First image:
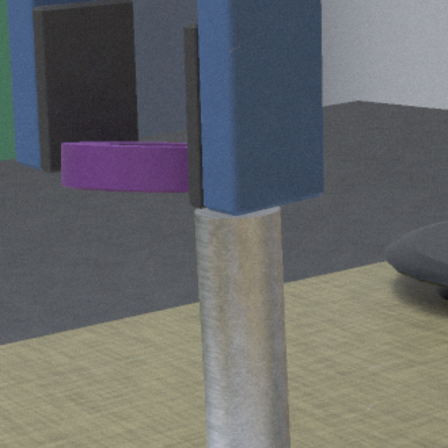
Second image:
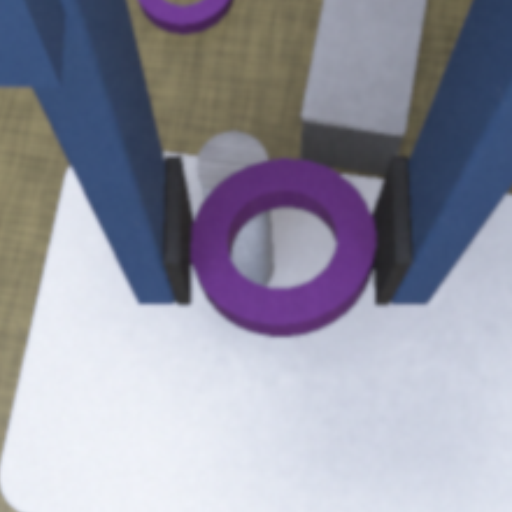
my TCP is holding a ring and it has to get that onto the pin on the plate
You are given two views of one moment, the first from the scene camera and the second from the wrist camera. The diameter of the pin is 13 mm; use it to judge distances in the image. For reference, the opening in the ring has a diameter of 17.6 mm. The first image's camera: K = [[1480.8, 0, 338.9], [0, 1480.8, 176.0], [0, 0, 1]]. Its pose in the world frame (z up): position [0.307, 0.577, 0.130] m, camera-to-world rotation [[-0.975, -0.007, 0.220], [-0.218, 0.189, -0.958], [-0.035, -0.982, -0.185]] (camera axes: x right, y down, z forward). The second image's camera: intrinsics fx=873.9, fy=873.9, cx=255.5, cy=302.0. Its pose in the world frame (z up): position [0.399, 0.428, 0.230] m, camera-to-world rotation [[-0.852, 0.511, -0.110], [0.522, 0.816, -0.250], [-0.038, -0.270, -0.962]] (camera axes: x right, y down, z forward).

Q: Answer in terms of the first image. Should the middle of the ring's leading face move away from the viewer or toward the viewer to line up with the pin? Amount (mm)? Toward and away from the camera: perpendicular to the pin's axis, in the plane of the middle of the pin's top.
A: 20.0 mm away
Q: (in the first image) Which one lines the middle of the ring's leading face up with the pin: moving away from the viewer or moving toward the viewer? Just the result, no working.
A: away
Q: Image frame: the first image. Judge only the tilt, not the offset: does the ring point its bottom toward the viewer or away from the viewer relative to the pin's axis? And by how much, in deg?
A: 7.9° toward
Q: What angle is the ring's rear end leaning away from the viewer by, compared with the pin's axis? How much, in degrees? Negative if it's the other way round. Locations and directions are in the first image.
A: 7.9
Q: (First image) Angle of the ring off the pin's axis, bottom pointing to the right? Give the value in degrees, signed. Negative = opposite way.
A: -3.7
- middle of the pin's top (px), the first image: (237, 209)
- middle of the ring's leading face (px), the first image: (171, 186)
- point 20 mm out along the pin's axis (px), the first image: (231, 78)
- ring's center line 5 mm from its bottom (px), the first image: (172, 150)
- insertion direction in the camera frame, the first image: [0.04, 0.98, 0.19]
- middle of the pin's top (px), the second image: (232, 164)
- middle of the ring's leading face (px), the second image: (284, 254)
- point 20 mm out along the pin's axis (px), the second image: (224, 111)
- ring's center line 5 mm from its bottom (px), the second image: (281, 240)
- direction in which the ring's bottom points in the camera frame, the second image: [0.10, 0.40, 0.91]
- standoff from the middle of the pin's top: 7.9 mm
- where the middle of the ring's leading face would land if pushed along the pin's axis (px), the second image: (284, 268)
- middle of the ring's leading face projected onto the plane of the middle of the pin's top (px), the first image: (174, 242)
